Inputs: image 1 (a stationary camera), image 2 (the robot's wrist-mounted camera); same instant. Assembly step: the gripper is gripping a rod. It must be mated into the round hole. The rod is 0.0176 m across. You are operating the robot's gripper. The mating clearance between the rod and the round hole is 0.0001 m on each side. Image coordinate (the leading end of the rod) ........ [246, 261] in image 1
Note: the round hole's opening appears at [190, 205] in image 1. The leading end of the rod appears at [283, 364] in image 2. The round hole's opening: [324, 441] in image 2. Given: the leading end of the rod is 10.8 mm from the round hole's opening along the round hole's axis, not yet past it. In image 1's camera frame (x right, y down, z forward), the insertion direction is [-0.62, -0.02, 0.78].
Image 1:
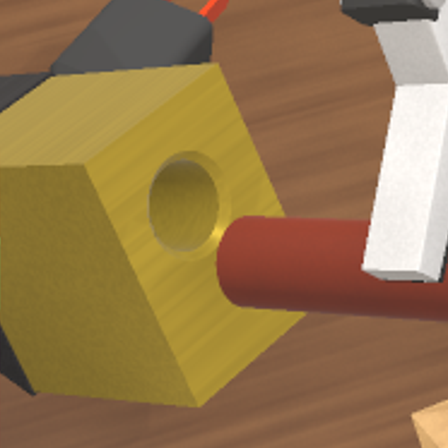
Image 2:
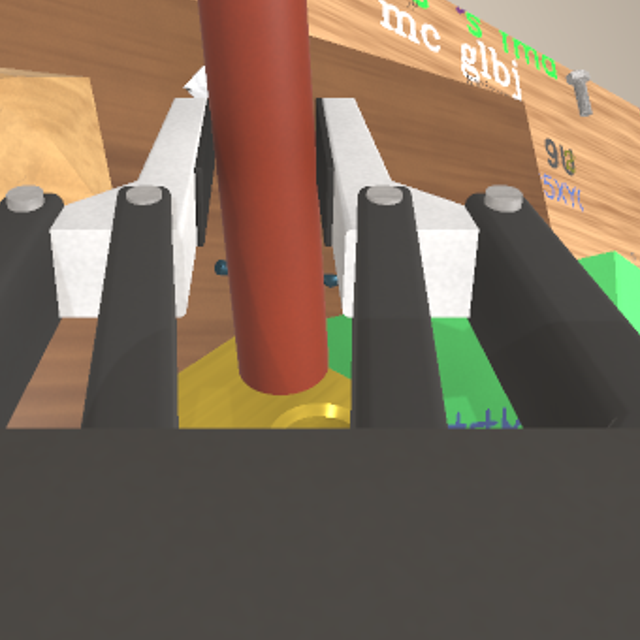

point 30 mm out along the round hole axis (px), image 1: [299, 204]
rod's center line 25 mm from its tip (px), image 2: [274, 253]
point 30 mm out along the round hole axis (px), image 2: [334, 307]
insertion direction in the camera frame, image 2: [-0.03, 0.93, 0.38]
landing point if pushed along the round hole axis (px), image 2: [281, 409]
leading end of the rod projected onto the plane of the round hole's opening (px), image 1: [209, 260]

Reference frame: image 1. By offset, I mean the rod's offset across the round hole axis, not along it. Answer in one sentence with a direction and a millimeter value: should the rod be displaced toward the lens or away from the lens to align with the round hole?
It should be displaced 5.0 mm toward the lens.

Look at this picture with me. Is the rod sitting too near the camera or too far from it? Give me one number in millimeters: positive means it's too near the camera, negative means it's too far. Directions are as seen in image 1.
-5.0 mm

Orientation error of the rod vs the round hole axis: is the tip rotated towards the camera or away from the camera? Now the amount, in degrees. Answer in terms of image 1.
6.3° towards

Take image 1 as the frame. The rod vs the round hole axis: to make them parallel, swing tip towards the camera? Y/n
no

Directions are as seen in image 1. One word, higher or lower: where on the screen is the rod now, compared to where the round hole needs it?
lower

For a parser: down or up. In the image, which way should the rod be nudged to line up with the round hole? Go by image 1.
up

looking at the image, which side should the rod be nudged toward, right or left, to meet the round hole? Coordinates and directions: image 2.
right

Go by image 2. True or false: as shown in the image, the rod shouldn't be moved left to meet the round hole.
True
